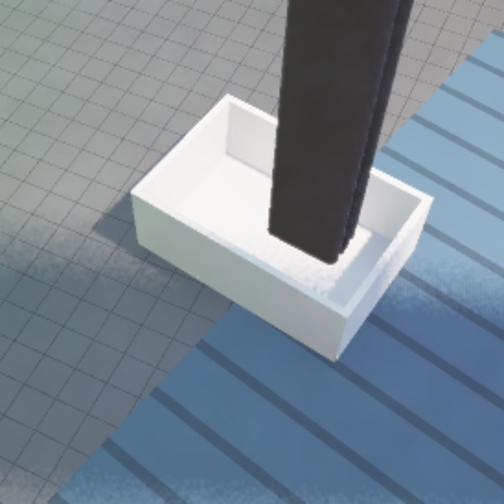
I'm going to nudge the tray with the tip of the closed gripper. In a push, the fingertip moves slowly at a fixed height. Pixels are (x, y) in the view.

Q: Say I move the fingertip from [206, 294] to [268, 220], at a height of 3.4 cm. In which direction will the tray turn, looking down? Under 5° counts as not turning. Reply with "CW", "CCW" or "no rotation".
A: no rotation
